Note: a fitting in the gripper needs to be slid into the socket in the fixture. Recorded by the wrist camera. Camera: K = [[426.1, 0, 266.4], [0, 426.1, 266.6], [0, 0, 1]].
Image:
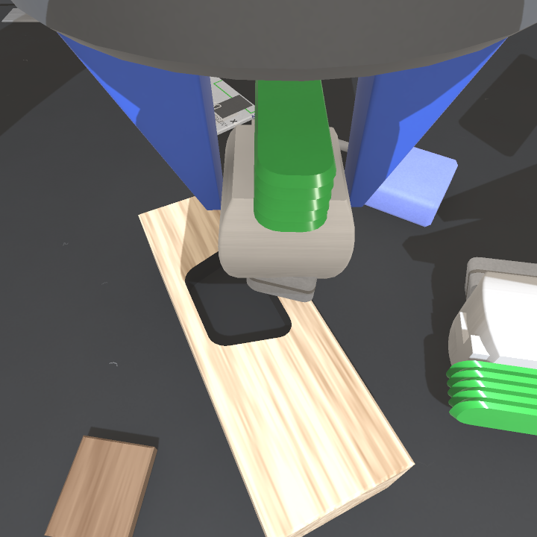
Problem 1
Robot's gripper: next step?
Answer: Swing the fitting's back end 3° left, pivoting on its tip. Twist it 25° counterclockwise, as seen from its back end. Shift the fitting 1.42 cm left and 0.99 cm towards the camera. Then slide it straight in.
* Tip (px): (278, 258)
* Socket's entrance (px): (233, 294)
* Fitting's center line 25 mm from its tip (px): (283, 197)
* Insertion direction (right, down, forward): [0.02, 0.59, 0.80]
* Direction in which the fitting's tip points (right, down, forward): [-0.04, 0.62, 0.79]
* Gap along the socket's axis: 0.31 cm
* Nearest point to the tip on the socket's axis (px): (232, 289)
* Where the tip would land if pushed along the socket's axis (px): (278, 264)
